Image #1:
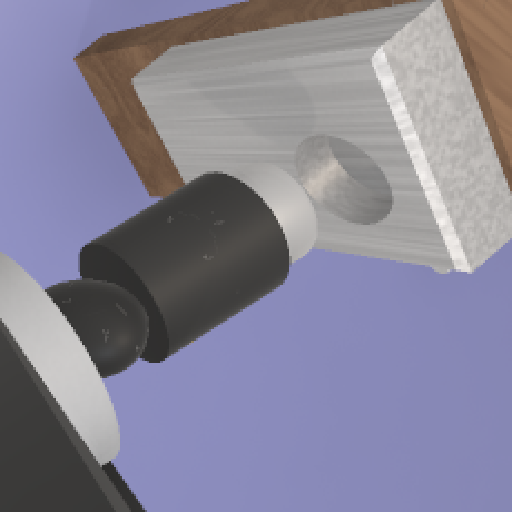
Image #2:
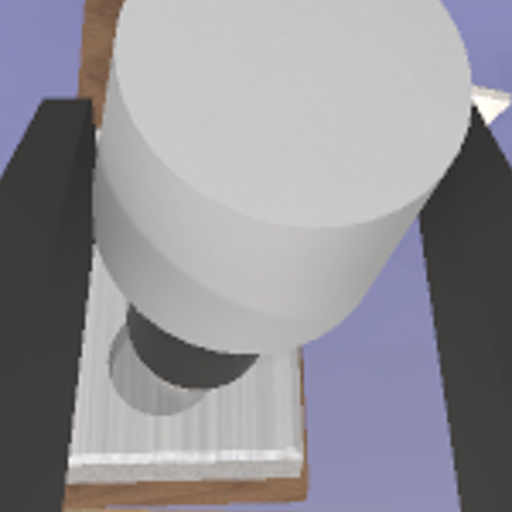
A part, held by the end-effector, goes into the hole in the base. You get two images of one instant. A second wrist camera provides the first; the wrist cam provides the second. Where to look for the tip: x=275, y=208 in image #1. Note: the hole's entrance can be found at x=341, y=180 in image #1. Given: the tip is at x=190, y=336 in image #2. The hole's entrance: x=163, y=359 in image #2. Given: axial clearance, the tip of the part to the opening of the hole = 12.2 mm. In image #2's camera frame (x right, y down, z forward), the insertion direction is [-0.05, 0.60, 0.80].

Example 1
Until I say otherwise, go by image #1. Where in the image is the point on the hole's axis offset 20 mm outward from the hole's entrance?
x=242, y=263

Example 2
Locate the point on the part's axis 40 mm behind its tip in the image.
x=46, y=350

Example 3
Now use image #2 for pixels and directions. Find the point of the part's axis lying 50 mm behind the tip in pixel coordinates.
x=255, y=167

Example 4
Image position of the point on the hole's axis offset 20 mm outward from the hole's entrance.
x=158, y=308

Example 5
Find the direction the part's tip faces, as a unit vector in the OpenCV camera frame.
[-0.20, 0.60, 0.78]

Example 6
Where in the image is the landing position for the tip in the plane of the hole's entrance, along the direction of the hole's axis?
x=191, y=366

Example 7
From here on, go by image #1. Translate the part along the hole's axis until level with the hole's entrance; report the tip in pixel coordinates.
x=336, y=157

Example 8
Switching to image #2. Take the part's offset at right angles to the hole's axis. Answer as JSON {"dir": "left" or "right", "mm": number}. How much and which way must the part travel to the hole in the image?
{"dir": "left", "mm": 4.1}

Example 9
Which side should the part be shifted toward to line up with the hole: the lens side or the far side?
the far side

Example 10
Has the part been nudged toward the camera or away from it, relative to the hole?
Toward it

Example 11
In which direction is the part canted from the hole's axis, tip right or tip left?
Left

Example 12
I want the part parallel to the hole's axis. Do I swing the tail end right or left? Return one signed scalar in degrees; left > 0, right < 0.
9
